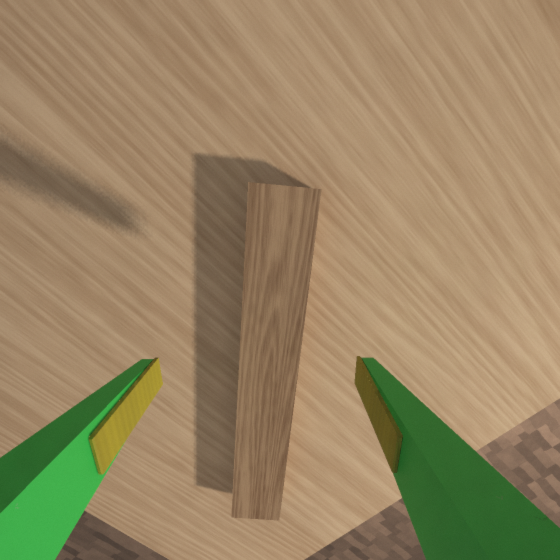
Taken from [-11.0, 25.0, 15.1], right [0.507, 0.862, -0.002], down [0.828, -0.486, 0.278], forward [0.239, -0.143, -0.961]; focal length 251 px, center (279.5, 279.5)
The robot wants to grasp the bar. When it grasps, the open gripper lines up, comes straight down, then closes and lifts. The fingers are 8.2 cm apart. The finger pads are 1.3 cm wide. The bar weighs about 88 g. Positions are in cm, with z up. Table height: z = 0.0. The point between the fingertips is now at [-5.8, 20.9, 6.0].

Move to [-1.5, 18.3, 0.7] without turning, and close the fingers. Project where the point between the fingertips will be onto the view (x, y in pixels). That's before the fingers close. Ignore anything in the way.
[266, 385]

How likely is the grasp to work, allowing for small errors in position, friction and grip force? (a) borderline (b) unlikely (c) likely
c
